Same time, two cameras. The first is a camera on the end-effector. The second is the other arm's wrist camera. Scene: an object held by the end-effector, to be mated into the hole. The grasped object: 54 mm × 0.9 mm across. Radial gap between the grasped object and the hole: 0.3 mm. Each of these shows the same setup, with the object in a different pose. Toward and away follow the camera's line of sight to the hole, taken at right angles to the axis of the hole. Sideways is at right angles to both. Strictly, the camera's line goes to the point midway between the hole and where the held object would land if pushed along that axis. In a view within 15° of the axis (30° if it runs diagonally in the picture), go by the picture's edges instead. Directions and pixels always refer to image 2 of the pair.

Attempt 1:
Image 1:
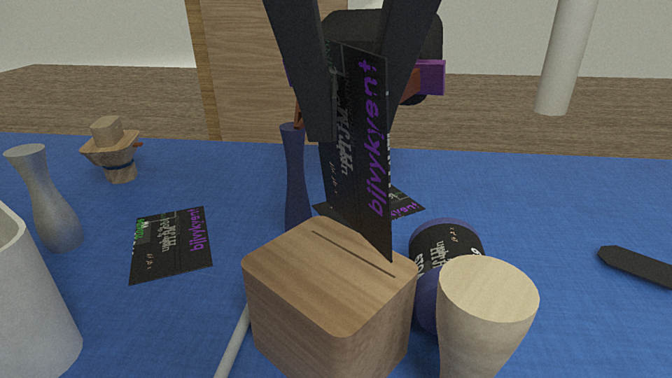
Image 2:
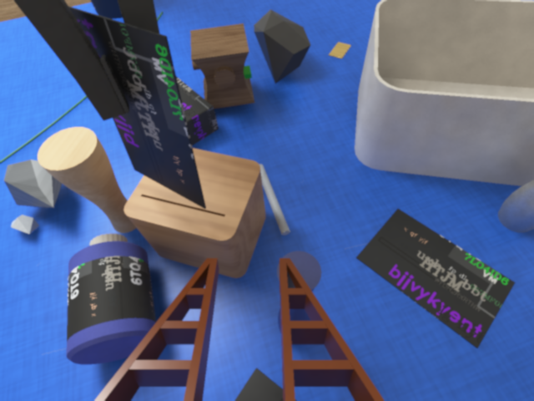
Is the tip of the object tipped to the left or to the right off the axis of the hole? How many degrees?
7 deg left
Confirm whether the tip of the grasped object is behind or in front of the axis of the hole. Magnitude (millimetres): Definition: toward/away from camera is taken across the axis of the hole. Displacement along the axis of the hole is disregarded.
2.6 mm behind
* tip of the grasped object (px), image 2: (168, 188)
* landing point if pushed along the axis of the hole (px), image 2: (176, 203)
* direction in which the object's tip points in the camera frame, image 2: [0.01, 0.67, 0.74]

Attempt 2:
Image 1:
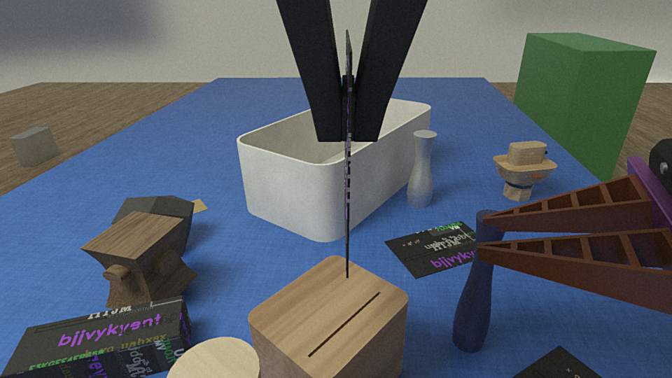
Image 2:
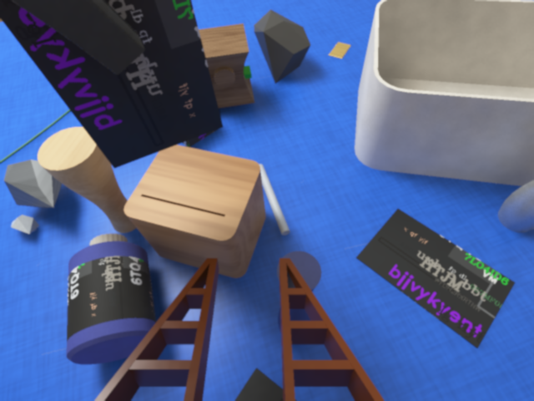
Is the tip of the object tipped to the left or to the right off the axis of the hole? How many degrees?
1 deg right
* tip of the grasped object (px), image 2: (170, 146)
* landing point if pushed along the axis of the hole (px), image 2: (193, 200)
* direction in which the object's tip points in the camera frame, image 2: [0.07, 0.52, 0.85]

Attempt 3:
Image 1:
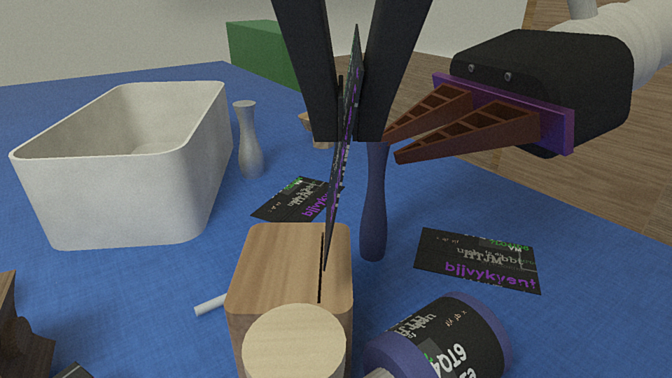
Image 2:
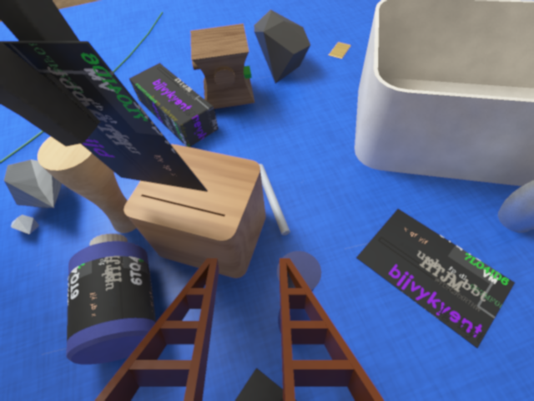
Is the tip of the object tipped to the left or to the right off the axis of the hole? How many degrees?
11 deg right
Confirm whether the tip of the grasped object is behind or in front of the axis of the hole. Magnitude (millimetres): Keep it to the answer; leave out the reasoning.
0.1 mm in front
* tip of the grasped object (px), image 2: (162, 183)
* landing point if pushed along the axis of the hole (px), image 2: (175, 208)
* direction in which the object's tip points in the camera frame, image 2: [0.22, 0.45, 0.87]
